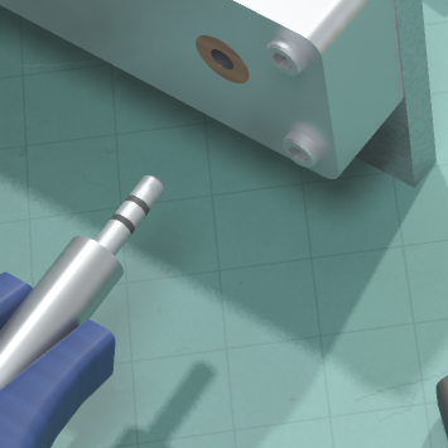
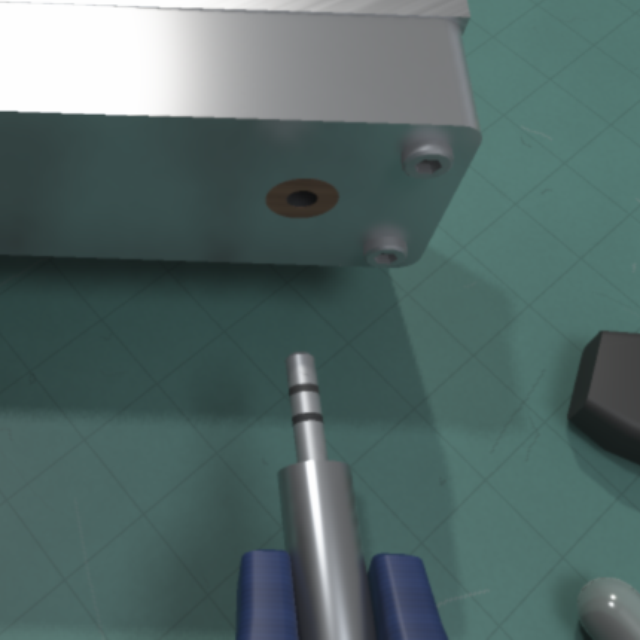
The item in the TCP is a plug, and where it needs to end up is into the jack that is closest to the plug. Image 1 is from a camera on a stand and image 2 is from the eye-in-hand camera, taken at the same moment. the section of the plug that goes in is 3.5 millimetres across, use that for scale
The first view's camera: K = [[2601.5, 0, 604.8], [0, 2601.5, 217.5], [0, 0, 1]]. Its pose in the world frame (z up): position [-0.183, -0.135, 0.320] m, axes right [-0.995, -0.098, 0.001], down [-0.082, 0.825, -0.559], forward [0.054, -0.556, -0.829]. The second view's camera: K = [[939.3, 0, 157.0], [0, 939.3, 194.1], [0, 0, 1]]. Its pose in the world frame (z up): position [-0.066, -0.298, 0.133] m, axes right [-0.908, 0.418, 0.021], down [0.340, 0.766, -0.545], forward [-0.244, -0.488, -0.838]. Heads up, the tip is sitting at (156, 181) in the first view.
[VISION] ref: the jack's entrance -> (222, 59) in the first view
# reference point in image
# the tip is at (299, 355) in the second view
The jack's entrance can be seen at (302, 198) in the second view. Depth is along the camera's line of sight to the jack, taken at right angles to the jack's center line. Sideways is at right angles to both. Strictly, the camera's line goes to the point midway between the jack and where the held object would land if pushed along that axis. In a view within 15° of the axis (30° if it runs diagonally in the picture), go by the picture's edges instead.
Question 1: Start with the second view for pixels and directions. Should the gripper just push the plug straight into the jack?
Not yet. Tilt the plug's back end 3.6 deg to the left, pivoting on its tip. Move the plug 2 mm to the right and 9 mm nearer to the camera. Then push it straight in.
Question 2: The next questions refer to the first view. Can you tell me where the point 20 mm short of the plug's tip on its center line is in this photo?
(71, 290)
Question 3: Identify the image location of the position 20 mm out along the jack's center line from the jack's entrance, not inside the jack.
(132, 160)
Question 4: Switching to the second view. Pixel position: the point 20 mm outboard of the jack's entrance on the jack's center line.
(312, 350)
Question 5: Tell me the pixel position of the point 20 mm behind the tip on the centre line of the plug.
(321, 526)
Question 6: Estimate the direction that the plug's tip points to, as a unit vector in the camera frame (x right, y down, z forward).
[-0.04, -0.84, 0.55]
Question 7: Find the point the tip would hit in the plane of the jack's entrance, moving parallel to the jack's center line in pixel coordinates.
(292, 234)
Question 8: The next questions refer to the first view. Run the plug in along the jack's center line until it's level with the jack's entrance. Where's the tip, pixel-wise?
(229, 97)
